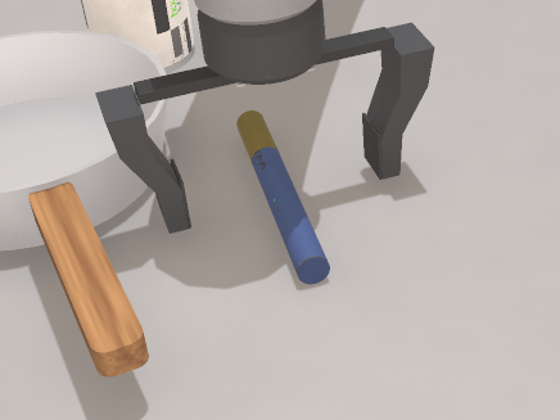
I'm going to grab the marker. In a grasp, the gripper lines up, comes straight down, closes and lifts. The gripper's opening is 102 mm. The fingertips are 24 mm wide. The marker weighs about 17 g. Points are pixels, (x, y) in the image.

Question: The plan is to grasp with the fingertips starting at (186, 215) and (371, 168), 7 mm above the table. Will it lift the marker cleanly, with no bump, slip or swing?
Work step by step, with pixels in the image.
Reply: Way in: clear.
The fingers overlap it by 9 mm from their tips.
Width at the pads: 16 mm
Once gripped, the pads press on it head-on.
Weight: about 17 g
Center of mass: (278, 189), 0 mm horizontally from the middle of where it's gripped
The pads can hold that.
Answer: Yes.
